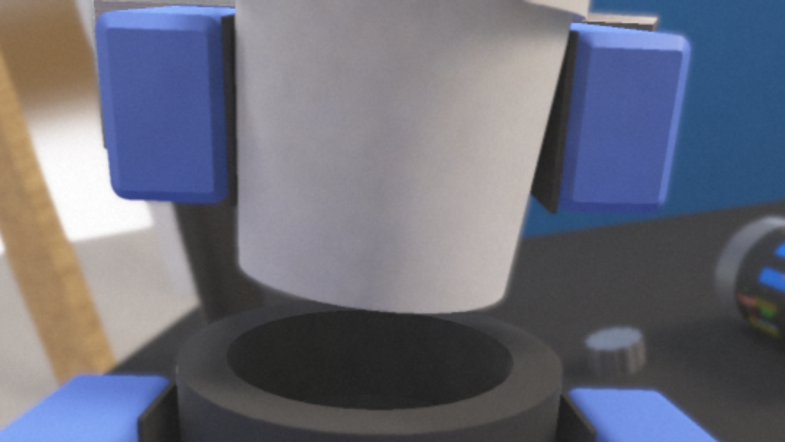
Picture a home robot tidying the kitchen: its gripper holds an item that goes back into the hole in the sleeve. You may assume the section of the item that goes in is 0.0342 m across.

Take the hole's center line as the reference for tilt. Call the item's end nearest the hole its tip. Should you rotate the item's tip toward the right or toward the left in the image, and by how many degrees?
Toward the right, 5°
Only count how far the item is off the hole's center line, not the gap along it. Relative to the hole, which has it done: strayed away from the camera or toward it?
away
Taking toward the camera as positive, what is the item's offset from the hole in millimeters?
-1.6 mm
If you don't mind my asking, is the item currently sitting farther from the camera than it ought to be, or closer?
farther
